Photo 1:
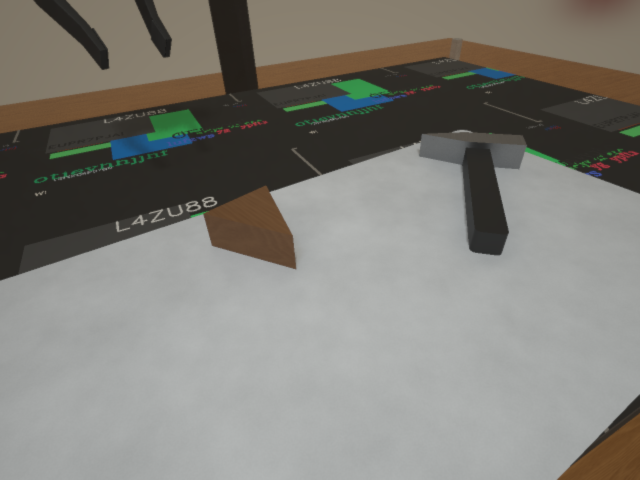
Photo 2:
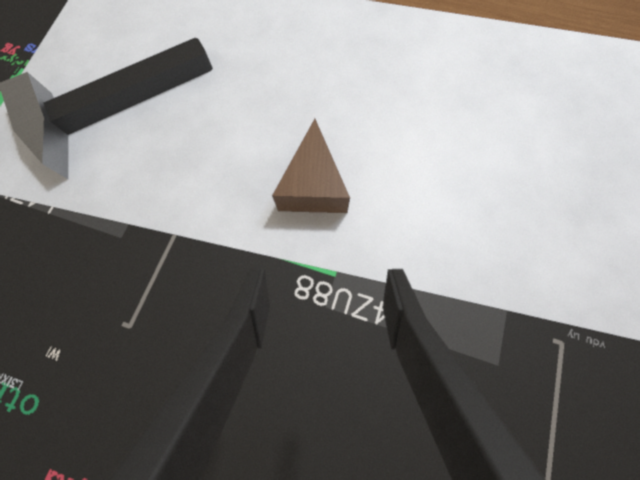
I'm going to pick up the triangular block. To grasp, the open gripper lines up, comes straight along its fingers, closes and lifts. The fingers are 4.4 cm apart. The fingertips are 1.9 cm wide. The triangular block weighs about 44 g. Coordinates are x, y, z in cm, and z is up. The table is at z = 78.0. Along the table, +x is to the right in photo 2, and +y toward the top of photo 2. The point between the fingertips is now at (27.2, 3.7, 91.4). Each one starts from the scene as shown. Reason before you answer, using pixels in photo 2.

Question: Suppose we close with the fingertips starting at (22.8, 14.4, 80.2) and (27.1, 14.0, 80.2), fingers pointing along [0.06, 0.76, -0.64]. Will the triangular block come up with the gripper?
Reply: Open fingertips: (272, 178) and (325, 181)
Their height above the table: 2.2 cm
Way in: a finger hits the triangular block at (323, 197).
Answer: No.

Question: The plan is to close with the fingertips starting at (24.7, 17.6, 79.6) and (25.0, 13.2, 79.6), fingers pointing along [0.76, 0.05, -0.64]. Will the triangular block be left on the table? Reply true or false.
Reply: Open fingertips: (297, 148) and (299, 194)
Their height above the table: 1.6 cm
Way in: a finger hits the triangular block at (273, 193).
Answer: true
